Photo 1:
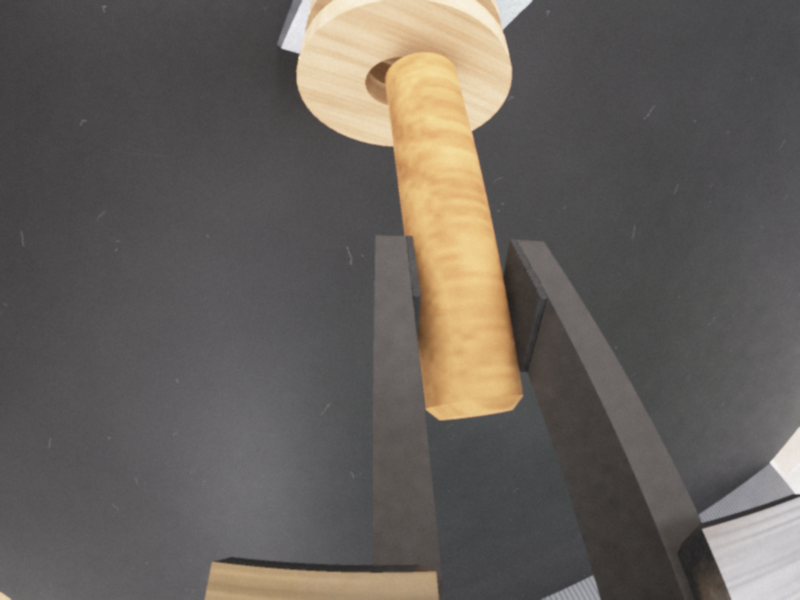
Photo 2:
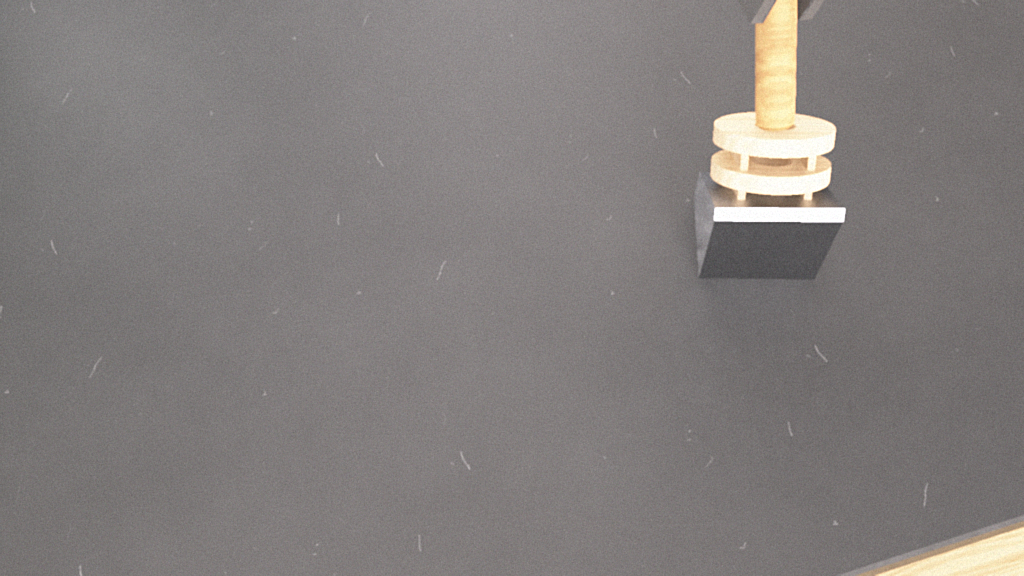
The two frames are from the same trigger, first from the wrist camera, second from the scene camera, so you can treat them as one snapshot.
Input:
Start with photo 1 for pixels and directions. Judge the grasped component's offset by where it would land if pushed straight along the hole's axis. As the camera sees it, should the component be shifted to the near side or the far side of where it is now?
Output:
the far side
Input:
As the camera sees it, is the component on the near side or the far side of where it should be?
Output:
the near side
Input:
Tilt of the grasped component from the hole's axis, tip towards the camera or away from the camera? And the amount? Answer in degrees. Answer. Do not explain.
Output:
0°
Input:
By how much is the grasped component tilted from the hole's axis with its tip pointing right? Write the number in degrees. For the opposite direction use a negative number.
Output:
-6
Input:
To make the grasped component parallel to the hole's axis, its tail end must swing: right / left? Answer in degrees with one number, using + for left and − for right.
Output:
6
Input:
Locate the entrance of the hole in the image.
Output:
[402, 83]
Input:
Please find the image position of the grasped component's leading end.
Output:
[420, 72]
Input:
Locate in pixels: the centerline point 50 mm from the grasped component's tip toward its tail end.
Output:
[455, 270]
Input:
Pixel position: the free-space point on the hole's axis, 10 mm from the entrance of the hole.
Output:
[402, 113]
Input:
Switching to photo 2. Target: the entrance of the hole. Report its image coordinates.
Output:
[775, 125]
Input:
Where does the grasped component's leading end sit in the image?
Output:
[774, 126]
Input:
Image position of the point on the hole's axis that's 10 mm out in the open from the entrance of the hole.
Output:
[777, 102]
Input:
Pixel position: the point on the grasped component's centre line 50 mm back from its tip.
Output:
[776, 9]
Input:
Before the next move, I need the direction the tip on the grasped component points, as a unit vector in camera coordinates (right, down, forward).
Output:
[0.11, 0.90, 0.43]
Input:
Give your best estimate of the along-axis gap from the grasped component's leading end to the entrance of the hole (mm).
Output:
1 mm
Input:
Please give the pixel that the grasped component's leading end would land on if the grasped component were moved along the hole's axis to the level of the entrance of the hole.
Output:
[774, 128]
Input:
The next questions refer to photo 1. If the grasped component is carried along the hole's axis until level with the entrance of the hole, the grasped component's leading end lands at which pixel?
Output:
[419, 70]
